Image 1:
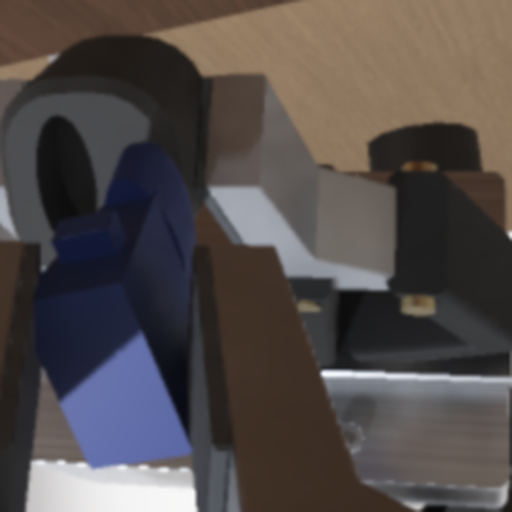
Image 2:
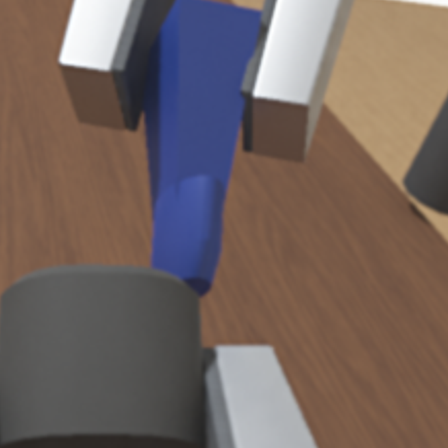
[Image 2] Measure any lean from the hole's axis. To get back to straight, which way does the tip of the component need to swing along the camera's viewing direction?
Toward the camera

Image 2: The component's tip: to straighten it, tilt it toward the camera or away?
Toward, by 7°.

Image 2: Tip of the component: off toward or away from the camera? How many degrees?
Away, 7°

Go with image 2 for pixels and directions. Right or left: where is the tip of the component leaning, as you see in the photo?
left

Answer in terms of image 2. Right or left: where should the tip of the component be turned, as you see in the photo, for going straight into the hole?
right

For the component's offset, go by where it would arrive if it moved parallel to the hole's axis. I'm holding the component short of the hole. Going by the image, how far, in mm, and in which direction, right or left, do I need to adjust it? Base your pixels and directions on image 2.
11 mm, left

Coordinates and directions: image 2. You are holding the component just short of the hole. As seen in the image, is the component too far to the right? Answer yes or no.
Yes
